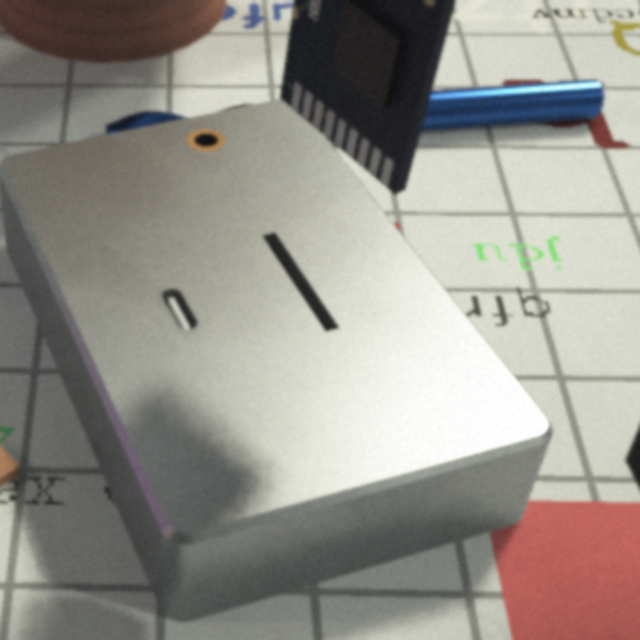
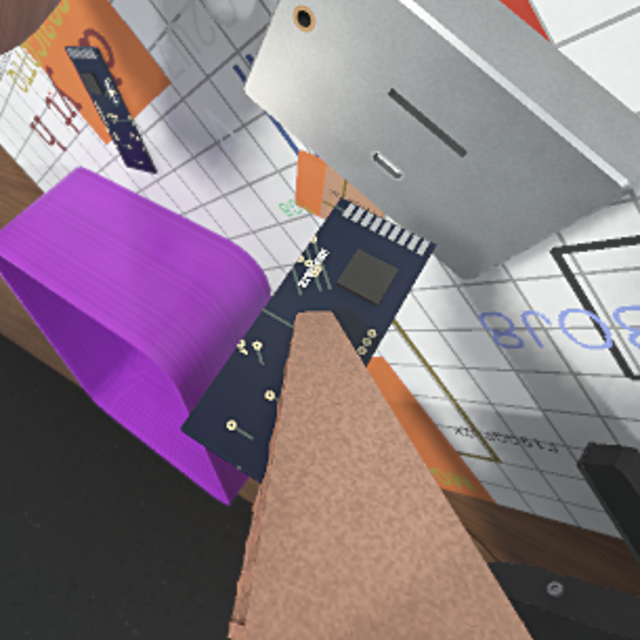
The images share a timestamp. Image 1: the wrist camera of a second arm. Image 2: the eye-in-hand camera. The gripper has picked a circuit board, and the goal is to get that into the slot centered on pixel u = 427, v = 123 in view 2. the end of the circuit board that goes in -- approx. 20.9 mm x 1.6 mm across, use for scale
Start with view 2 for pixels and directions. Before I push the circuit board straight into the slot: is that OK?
No. Tilt the circuit board's back end 5 degrees to the left, pivoting on its tip. Turn it 16 degrees clockwise, as seen from its back end. Shift the circuit board 6.8 mm to the left and 1.0 mm toward the viewer. Then push it straight in.
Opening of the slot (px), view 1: (299,280)
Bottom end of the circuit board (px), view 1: (340,143)
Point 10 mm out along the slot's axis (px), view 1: (306,221)
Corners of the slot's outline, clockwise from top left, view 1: (261,235), (275,232), (340,328), (325,332)
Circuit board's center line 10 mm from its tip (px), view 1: (354,72)
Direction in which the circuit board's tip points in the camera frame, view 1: [-0.02, 0.61, 0.79]
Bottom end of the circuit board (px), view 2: (387,222)
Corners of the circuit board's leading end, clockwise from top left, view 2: (341,196), (437,244), (434,248), (339,201)
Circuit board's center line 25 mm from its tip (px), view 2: (327,316)
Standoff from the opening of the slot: 26.6 mm
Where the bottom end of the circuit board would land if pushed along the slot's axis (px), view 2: (450,144)
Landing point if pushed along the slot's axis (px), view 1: (317,312)
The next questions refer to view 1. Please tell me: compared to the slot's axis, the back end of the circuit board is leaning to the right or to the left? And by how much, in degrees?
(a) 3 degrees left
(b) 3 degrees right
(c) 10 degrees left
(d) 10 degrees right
b
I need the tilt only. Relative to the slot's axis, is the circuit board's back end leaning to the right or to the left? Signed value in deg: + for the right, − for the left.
3
